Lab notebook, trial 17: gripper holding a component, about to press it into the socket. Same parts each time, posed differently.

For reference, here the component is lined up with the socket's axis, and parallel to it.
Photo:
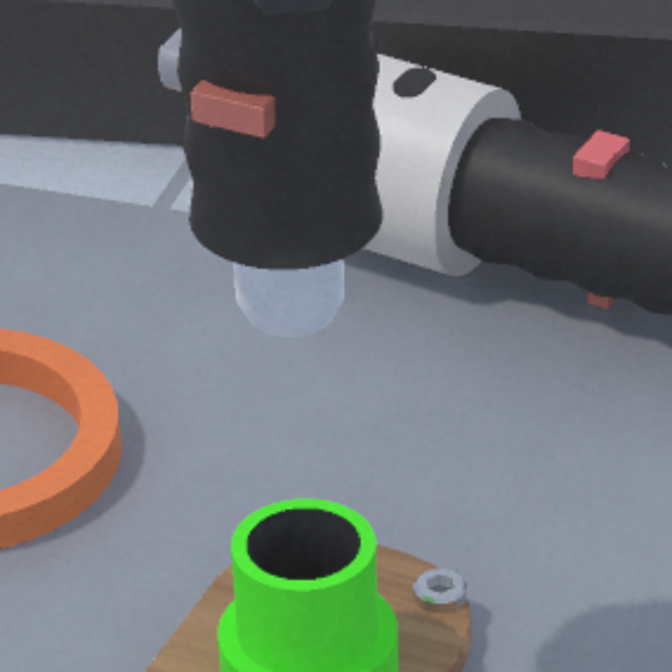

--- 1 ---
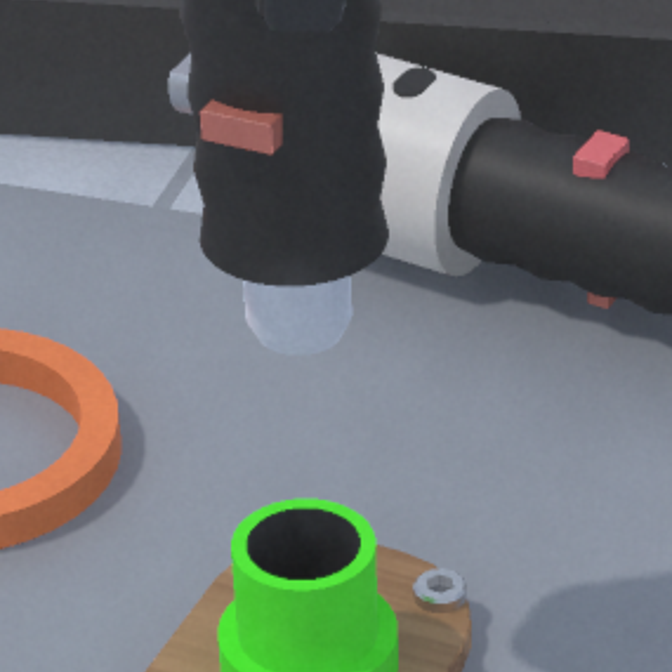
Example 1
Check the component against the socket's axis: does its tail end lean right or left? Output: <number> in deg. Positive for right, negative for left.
0
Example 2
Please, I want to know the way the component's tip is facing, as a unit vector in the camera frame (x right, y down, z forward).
[-0.01, 0.73, 0.68]

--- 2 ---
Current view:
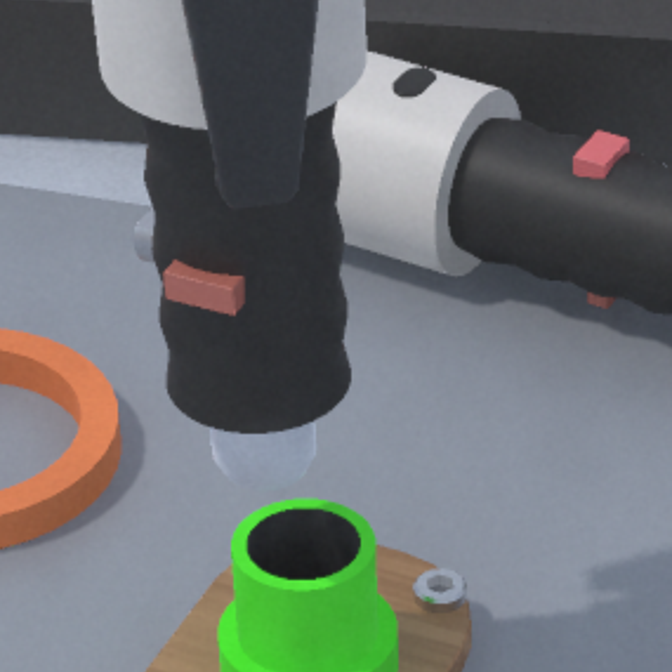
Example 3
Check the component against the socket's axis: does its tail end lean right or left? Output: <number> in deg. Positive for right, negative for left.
-1
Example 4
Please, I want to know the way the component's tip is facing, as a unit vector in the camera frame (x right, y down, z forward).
[-0.01, 0.70, 0.71]

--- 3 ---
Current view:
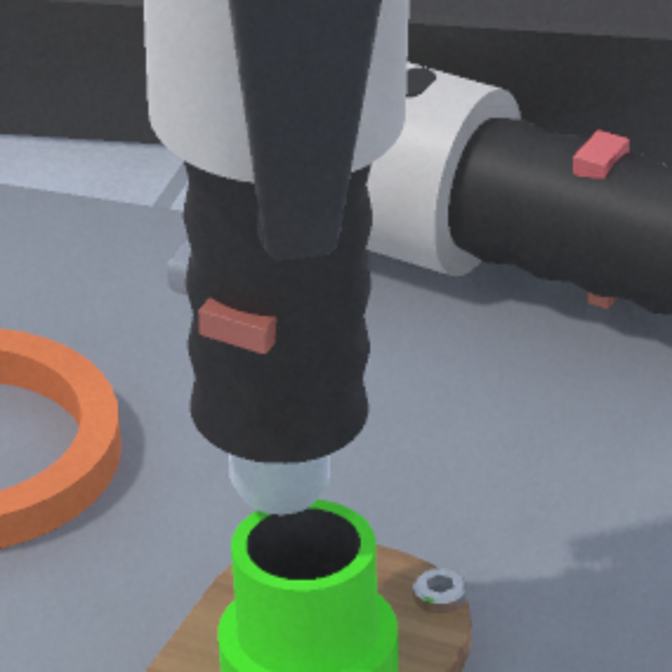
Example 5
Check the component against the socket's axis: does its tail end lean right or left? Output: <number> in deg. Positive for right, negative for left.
2
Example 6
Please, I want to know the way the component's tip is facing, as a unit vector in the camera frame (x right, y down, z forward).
[-0.07, 0.68, 0.73]

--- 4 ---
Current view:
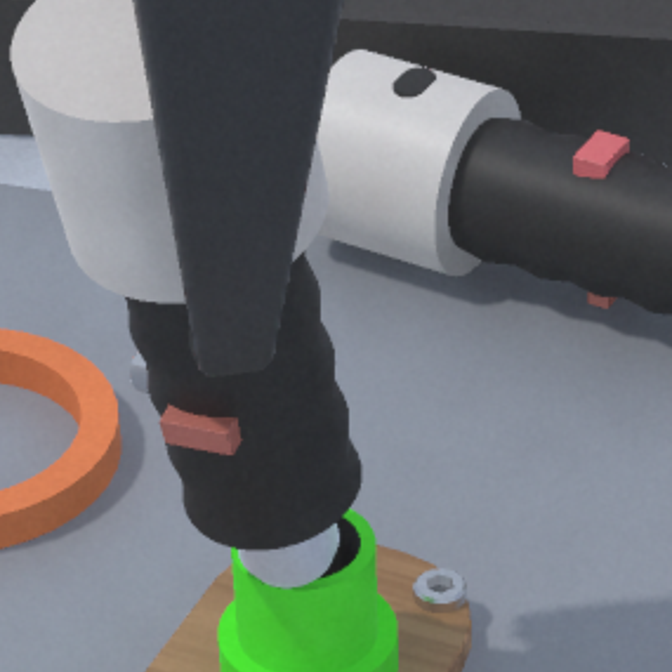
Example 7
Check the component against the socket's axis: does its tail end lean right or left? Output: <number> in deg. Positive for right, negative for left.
-8
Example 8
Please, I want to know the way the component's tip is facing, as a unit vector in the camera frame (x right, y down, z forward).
[0.11, 0.60, 0.79]

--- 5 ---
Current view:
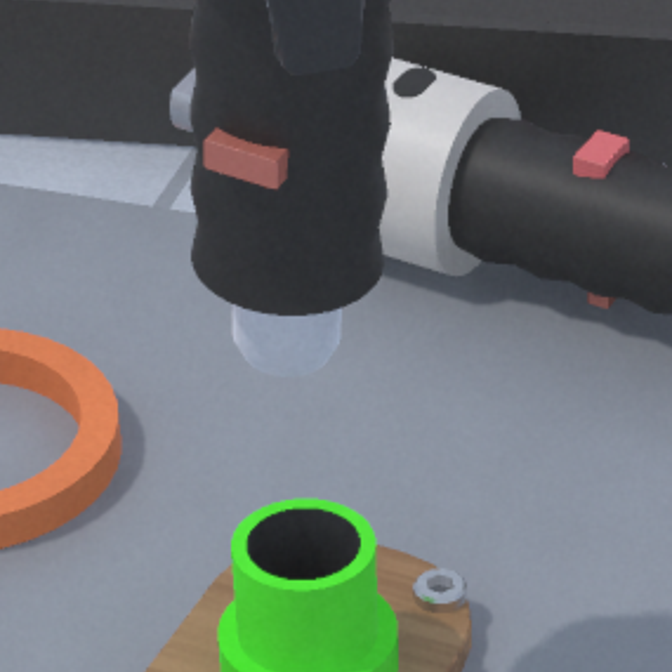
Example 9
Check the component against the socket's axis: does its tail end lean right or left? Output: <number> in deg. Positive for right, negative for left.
3
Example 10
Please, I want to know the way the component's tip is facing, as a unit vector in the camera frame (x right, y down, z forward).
[-0.08, 0.68, 0.73]
